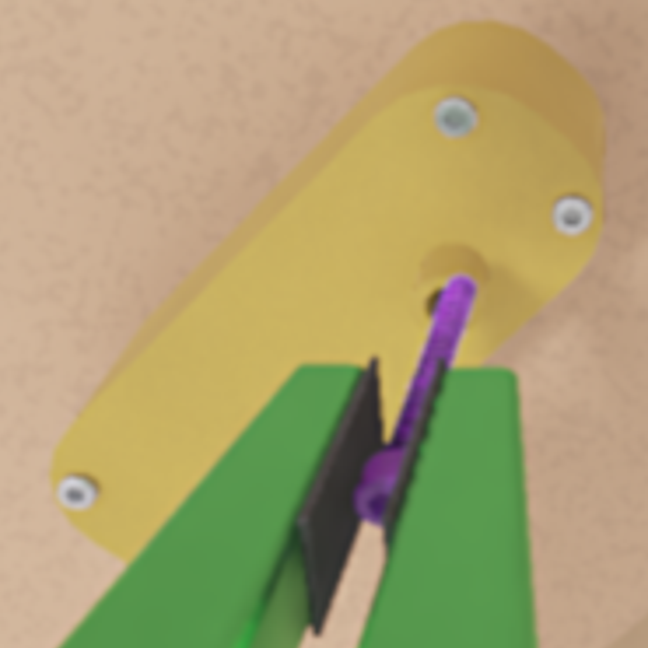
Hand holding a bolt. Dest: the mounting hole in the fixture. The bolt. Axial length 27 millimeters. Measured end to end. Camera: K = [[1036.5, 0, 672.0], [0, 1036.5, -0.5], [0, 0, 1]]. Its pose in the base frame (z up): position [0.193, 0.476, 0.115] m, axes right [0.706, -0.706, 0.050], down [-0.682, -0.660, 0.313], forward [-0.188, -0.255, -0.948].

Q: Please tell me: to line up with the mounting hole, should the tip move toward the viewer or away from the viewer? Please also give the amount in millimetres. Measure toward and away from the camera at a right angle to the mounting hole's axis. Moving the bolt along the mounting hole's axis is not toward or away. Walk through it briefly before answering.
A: Tip at [462, 287], mounting hole at [444, 307]
Gap along the axis ≈ 0.5 mm
Pushed straight in, it lands at [462, 284]
Its miss has a component of 25.6 px toward the viewer
Scale that way ≈ 8.93 px/mm
Offset = 25.6 / 8.93 = 2.9 mm
So: 2.9 mm away

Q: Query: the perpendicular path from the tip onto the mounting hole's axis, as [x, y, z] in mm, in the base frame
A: [-3.1, -0.4, 0.0]

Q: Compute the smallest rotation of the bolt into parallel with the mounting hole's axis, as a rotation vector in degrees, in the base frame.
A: [2, 2, 0]

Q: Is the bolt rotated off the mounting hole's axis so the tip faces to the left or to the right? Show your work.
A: Tip at [462, 287]
20 mm back along its center line: [409, 436]
If it were straight, that would be at [425, 436]
The difference has a component of 15.2 px to the left
At about 13.05 px/mm, that's 15.2 / 13.05 = 1.2 mm
Its rear end leans asin(1.2 / 20) = 3° that way, so its tip points to the right
So: Right

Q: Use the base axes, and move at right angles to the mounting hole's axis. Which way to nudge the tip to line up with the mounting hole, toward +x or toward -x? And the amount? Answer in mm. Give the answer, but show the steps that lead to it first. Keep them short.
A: Move to the right ≈ -1.1 mm, along [0.49, -0.87, 0.00]
Move away from the viewer ≈ 2.9 mm, along [-0.87, -0.49, 0.00]
x: -1.1 × 0.49 + 2.9 × -0.87 = -3.1 mm
So: 3.1 mm -x

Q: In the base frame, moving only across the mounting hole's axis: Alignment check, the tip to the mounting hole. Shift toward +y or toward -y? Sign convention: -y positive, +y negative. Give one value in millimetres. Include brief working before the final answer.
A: Move to the right ≈ -1.1 mm, along [0.49, -0.87, 0.00]
Move away from the viewer ≈ 2.9 mm, along [-0.87, -0.49, 0.00]
y: -1.1 × -0.87 + 2.9 × -0.49 = -0.5 mm
So: 0.5

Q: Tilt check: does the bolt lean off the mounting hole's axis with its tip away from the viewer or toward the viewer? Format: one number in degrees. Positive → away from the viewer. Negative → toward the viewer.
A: -1

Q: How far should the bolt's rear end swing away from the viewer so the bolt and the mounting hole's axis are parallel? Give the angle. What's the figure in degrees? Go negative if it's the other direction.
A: -1

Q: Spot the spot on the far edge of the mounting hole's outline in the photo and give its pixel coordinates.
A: [440, 324]

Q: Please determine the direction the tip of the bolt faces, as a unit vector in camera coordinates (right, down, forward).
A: [0.01, -0.31, 0.95]

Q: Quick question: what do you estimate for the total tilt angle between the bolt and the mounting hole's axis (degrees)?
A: 3
